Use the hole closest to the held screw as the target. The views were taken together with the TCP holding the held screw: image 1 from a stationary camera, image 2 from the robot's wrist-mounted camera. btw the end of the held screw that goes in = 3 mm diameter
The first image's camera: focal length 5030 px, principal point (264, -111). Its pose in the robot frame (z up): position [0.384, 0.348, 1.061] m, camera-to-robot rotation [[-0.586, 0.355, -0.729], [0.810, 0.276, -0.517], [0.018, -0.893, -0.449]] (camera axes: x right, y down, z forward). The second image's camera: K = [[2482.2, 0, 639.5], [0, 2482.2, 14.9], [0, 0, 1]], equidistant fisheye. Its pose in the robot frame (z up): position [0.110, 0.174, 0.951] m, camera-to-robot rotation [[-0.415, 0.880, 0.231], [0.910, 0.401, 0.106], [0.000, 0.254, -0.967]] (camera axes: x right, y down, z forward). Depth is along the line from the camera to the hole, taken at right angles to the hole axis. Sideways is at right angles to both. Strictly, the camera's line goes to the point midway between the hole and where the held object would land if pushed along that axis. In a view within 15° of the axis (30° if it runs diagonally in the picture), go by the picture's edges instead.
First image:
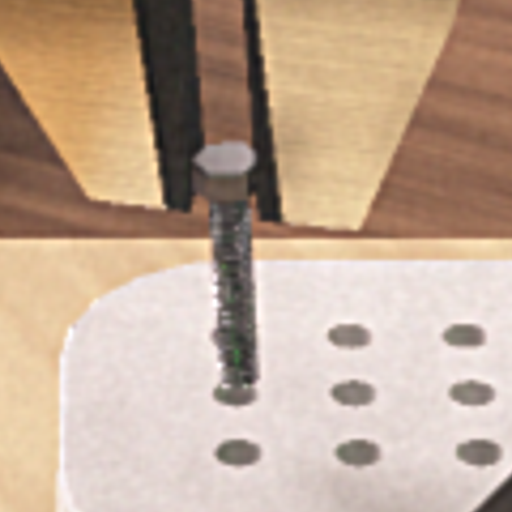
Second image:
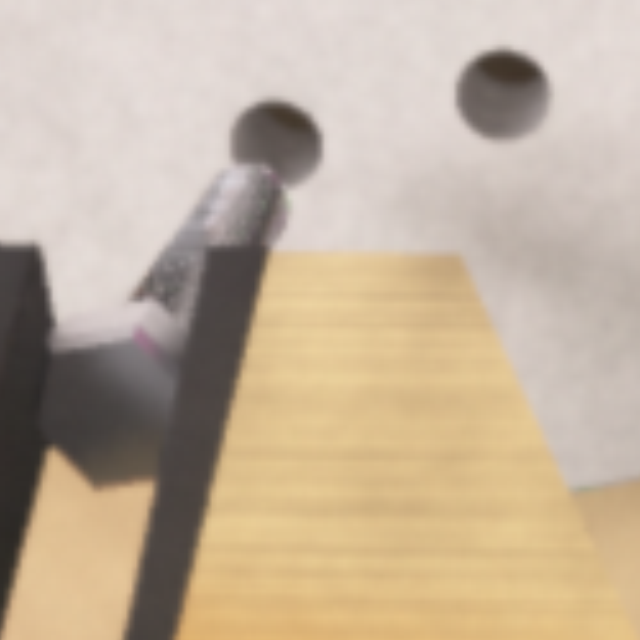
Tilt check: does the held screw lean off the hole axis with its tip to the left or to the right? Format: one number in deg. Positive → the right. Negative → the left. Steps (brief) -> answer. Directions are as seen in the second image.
Tip at (249, 203)
10 mm back along its center line: (179, 310)
If it were straight, that would be at (200, 311)
The difference has a component of 18.9 px to the left
At about 33.03 px/mm, that's 18.9 / 33.03 = 0.6 mm
Its back end leans asin(0.6 / 10) = 3° that way, so its tip points to the right
Answer: 3
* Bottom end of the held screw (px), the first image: (239, 379)
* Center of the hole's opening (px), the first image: (238, 453)
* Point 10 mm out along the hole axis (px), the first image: (241, 332)
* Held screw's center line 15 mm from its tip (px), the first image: (228, 192)
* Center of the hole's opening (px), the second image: (276, 145)
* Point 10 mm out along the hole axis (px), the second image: (233, 239)
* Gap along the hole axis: 6.2 mm
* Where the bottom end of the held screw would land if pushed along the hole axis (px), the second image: (274, 147)
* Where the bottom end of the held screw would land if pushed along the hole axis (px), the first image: (237, 453)
